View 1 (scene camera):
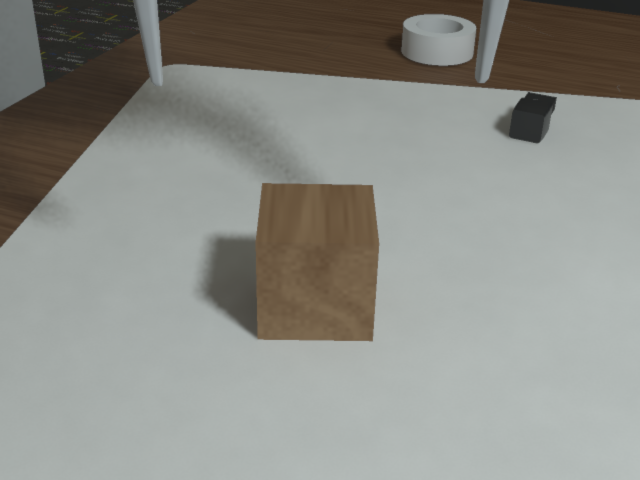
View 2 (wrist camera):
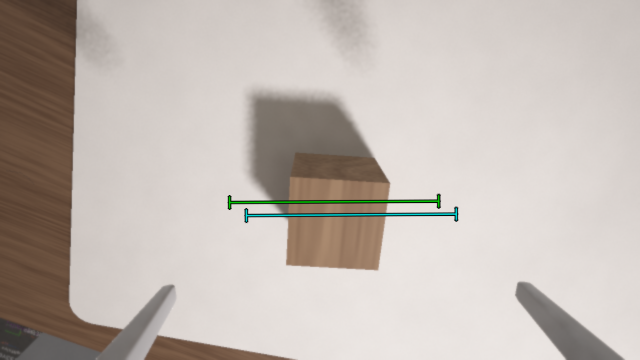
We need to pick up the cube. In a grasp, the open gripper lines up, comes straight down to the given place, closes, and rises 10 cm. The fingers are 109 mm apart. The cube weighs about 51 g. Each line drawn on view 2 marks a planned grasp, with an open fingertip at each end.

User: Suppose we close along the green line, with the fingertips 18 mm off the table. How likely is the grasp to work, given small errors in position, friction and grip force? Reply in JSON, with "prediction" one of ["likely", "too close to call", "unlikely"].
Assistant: {"prediction": "likely"}
